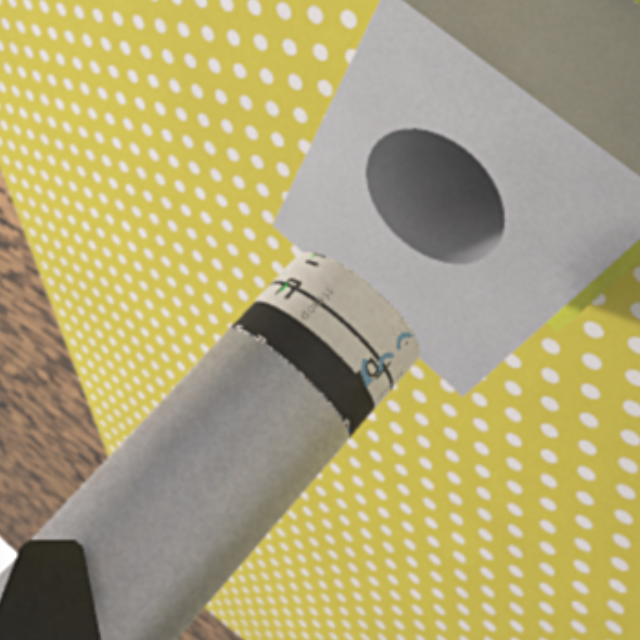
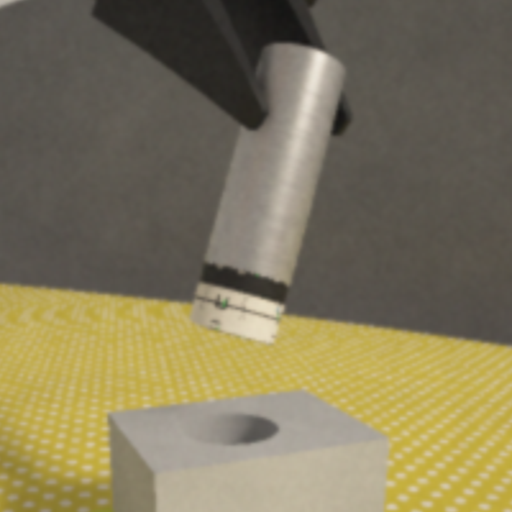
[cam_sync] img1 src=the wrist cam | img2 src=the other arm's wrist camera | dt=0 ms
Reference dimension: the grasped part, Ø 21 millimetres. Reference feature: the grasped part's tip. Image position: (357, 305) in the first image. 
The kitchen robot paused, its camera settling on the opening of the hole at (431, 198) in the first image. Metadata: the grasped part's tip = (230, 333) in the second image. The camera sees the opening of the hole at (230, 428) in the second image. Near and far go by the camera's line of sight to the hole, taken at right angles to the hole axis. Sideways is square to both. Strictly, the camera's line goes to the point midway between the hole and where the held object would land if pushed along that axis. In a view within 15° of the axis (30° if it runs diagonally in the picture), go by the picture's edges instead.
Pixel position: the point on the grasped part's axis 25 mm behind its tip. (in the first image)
(234, 441)
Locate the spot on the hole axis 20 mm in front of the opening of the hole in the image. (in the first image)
(350, 270)
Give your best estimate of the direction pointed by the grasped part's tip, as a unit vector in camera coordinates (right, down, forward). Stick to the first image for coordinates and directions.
[0.69, -0.69, 0.23]
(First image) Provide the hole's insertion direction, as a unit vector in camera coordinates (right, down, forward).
[0.71, -0.51, 0.49]
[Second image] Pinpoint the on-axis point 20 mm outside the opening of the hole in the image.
(230, 347)
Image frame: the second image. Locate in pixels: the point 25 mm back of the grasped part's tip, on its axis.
(258, 232)
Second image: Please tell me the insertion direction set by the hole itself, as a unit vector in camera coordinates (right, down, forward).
[0.02, 0.96, 0.28]
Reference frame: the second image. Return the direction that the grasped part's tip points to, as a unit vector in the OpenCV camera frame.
[-0.26, 0.96, 0.13]
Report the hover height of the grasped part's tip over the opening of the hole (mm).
22.4
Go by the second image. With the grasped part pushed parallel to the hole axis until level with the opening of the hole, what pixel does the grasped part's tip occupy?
(231, 422)
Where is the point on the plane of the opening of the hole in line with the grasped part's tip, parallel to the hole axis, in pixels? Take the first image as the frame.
(447, 221)
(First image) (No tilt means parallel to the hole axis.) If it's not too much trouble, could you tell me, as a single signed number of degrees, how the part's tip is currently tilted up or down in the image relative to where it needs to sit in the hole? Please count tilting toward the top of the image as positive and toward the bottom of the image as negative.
+5°
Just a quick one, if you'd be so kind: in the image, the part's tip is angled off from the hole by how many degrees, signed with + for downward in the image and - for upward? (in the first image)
-5°
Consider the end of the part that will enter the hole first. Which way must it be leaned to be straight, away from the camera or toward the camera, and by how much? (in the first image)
Away from the camera, 17°
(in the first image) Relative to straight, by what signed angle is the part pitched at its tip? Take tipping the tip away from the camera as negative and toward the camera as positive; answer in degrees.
+17°
